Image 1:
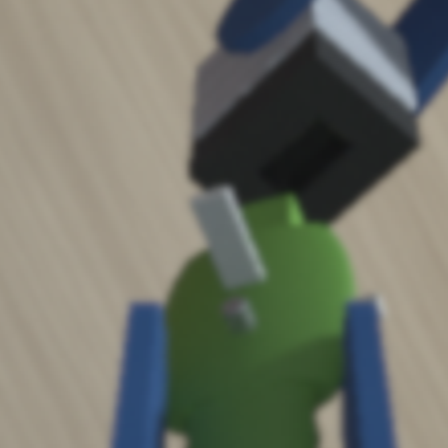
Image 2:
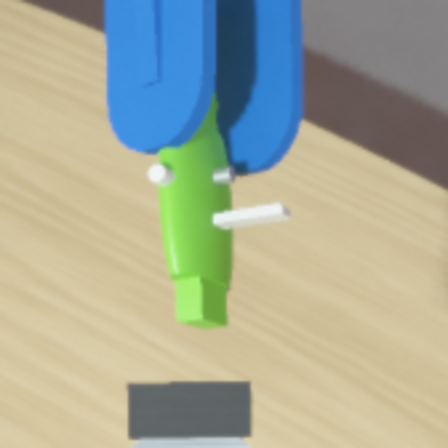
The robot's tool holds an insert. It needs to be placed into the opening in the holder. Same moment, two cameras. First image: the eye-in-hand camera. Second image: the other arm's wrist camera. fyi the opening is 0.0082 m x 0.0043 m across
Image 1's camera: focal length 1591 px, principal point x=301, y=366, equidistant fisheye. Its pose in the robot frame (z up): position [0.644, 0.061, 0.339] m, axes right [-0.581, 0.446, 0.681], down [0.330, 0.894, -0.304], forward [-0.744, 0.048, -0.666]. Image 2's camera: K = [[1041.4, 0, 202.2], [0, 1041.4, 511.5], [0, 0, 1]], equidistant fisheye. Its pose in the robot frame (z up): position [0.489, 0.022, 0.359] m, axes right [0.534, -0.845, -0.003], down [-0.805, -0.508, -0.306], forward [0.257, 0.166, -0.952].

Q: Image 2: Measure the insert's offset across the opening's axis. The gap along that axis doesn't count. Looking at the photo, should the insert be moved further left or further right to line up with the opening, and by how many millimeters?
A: Further left, 2.0 mm
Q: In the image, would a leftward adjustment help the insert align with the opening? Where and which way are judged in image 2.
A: Yes
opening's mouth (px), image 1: x=304, y=162
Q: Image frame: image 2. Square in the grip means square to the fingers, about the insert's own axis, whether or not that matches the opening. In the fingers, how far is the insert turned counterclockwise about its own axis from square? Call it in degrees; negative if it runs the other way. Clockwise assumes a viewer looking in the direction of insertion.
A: +18
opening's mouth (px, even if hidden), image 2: x=186, y=386
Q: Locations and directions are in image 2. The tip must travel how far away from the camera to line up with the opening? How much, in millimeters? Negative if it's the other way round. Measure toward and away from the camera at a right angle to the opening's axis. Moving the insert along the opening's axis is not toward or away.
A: -3.8
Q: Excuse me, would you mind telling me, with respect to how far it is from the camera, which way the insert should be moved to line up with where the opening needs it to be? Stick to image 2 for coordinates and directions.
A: Nearer the camera
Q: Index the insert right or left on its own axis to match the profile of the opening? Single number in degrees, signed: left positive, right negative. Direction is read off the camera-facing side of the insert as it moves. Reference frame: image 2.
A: -28
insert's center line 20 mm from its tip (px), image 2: x=195, y=166
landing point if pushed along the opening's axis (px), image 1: x=258, y=174
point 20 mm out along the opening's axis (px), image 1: x=310, y=285
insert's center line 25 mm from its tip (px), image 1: x=251, y=409
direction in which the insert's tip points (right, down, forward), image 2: [0.04, 1.00, 0.00]
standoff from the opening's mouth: 7.7 mm
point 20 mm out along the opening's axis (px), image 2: x=183, y=217
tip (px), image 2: x=202, y=324
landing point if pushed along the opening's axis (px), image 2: x=204, y=388
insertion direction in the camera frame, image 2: [0.02, 1.00, 0.06]
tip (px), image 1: x=258, y=218
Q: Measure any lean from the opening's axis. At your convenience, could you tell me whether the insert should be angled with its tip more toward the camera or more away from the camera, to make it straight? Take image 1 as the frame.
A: Away
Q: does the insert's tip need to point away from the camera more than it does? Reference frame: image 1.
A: yes
